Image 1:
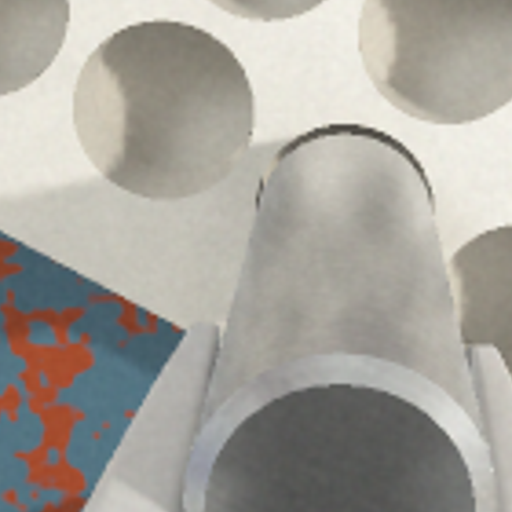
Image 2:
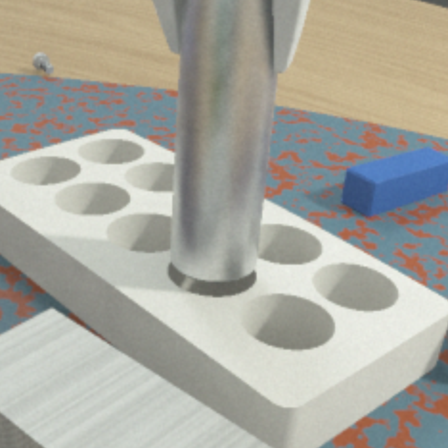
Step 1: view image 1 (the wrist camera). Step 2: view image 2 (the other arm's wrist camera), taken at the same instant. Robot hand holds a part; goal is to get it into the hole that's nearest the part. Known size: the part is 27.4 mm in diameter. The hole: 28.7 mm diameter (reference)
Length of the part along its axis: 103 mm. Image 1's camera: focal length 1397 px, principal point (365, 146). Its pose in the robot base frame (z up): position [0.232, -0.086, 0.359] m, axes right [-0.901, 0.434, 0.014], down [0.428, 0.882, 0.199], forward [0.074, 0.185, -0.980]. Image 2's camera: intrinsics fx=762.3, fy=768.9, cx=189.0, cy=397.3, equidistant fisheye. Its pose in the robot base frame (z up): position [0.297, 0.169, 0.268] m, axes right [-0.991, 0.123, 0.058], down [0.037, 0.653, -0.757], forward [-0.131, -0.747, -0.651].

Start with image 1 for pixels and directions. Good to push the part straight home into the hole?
Yes. It's lined up and straight, so slide it straight in.
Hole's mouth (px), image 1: (344, 211)
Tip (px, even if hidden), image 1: (344, 216)
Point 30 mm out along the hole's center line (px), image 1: (344, 264)
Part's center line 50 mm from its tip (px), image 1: (343, 317)
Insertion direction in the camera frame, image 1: [-0.01, -0.20, 0.98]
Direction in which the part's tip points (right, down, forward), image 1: [-0.01, -0.20, 0.98]
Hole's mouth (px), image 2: (212, 272)
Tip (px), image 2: (212, 263)
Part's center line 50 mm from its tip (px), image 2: (225, 113)
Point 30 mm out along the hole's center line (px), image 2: (219, 186)
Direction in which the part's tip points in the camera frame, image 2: [-0.05, 0.76, 0.65]
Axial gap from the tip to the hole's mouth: 3.1 mm
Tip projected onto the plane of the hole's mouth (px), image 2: (212, 272)
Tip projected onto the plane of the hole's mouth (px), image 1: (344, 211)
